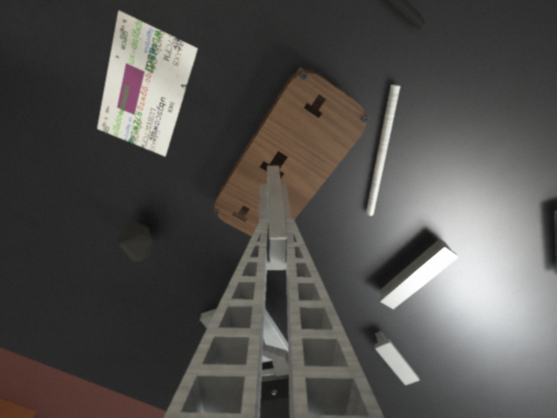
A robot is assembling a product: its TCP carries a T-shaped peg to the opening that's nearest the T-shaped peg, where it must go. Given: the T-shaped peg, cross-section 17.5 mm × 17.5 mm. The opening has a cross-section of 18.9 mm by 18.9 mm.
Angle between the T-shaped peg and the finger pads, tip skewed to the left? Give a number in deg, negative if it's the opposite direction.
+2.7
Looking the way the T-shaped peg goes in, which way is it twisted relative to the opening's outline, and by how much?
Counterclockwise, 32.3°
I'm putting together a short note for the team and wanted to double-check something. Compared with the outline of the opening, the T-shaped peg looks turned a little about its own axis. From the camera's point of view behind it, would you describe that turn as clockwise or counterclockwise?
Counterclockwise
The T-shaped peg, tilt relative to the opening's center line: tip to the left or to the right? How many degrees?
2.7° left
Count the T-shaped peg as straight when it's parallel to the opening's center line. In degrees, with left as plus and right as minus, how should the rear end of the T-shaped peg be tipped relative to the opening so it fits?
+2.7°
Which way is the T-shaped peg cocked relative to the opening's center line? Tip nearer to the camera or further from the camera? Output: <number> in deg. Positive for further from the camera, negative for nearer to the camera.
0.0
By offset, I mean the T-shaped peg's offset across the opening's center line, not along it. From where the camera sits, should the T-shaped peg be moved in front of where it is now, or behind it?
behind
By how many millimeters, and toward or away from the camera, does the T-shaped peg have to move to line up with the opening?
3 mm away from the camera.
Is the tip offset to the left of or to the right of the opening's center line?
Left
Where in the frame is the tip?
(272, 178)
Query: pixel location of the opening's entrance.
(276, 163)
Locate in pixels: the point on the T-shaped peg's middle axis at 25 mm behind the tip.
(274, 195)
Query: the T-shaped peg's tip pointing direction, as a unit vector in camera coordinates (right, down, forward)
[-0.03, -0.49, 0.87]
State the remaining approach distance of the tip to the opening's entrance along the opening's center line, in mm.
33 mm
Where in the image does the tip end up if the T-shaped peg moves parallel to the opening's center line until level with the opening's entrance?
(273, 159)
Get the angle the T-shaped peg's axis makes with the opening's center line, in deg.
2.7
